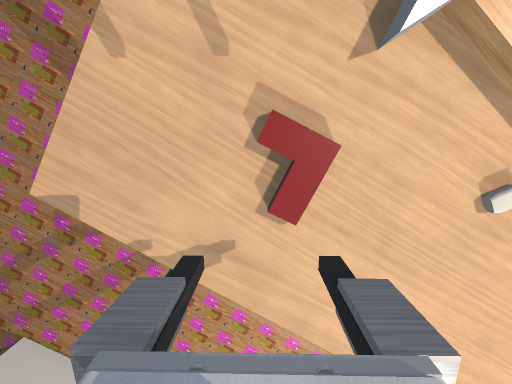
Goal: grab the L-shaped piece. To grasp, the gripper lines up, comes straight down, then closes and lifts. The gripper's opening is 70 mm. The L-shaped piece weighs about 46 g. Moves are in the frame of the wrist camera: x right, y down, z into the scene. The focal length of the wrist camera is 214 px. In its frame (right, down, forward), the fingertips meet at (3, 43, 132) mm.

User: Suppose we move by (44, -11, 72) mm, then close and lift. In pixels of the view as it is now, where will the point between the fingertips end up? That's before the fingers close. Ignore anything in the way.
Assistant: (305, 225)

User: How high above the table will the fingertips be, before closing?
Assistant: 9 mm

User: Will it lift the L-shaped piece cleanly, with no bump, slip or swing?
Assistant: No

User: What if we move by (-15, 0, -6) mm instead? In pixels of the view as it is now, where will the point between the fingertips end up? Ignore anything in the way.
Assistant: (235, 264)

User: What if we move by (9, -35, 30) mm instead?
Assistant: (272, 201)

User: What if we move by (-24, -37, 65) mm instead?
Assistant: (233, 198)

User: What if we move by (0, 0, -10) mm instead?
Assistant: (261, 267)
